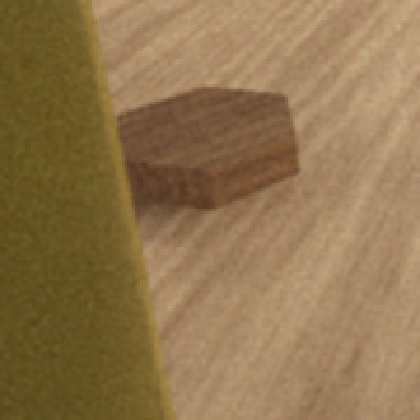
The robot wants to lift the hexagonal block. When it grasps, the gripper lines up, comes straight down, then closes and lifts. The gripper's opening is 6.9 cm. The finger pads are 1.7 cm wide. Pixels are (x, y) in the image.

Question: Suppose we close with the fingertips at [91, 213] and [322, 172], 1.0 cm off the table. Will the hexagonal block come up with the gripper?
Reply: No.
